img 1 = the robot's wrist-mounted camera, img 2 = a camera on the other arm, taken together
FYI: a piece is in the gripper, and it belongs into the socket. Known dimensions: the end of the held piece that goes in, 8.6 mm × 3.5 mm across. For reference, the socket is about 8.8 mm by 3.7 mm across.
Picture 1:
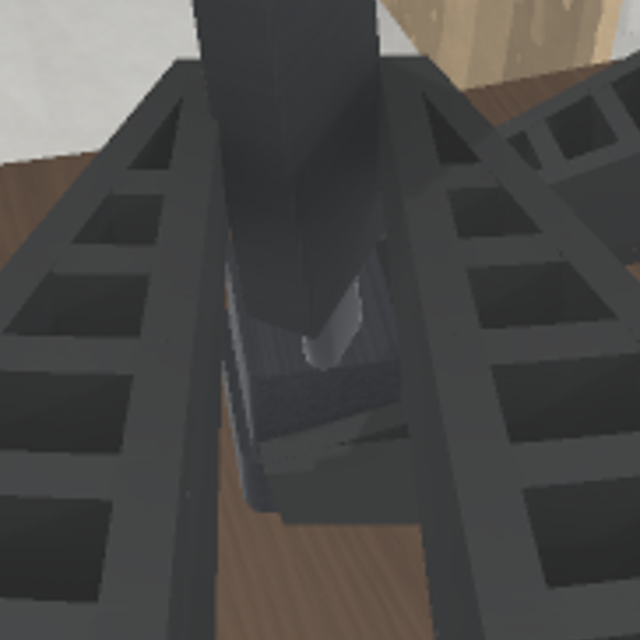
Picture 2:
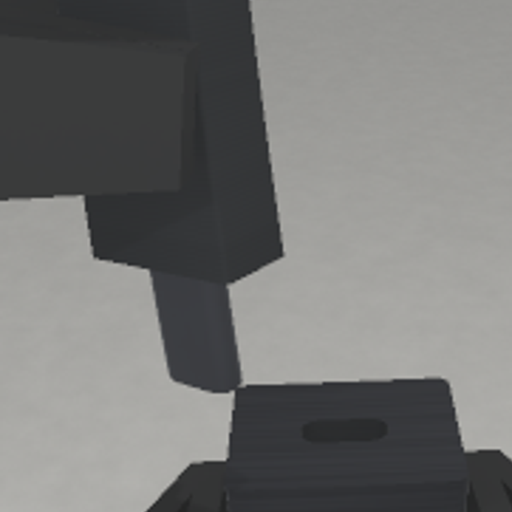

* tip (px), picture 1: [334, 339]
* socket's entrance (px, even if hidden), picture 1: [311, 295]
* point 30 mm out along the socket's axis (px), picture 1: [310, 84]
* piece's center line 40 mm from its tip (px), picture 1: [293, 39]
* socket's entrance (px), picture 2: [344, 430]
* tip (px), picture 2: [205, 380]
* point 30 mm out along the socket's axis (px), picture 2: [333, 140]
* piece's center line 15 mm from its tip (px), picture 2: [180, 231]
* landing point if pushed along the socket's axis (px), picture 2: [212, 435]
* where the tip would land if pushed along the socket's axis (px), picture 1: [334, 380]

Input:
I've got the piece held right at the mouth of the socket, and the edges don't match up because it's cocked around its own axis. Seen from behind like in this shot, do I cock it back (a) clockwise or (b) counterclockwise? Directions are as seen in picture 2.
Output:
b

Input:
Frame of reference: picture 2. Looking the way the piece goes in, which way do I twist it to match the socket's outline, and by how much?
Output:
Counterclockwise, 37°

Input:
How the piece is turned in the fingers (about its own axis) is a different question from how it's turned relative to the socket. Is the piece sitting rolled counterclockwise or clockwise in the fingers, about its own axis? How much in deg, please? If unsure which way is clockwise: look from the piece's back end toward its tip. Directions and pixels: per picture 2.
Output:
clockwise, 29 deg

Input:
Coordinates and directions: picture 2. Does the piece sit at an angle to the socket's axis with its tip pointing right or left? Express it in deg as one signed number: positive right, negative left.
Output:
3

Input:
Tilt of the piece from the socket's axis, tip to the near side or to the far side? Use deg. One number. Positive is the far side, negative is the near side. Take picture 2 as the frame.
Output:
-6

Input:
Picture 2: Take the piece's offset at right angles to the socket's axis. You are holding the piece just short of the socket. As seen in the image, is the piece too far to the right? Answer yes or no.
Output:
No

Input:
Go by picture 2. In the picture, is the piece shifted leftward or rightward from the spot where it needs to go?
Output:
It's shifted leftward.
